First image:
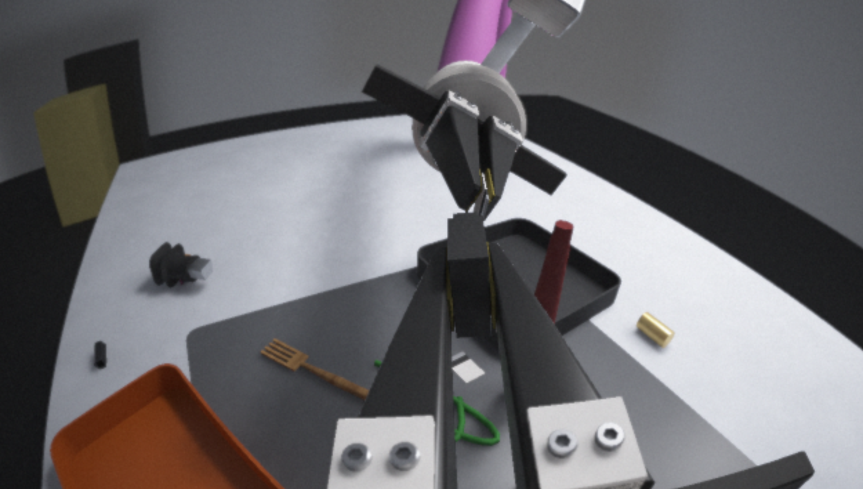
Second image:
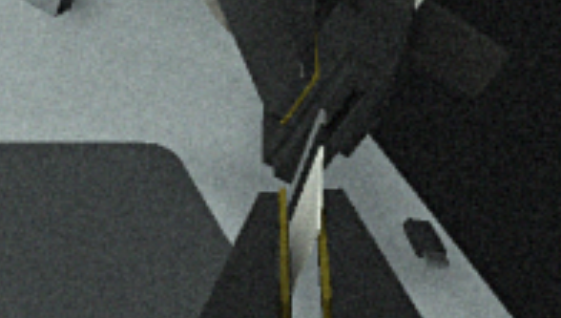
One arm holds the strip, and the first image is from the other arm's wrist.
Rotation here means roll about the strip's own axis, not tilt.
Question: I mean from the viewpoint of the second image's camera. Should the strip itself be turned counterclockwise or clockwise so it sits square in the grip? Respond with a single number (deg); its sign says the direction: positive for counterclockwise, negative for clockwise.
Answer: 19
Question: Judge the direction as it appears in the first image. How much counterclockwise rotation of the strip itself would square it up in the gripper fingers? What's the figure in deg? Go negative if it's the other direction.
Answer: -19
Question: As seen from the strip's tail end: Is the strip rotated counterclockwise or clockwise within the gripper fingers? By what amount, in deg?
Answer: Clockwise, 19°
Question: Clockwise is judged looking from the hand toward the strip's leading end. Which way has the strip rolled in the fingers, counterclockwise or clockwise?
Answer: Clockwise
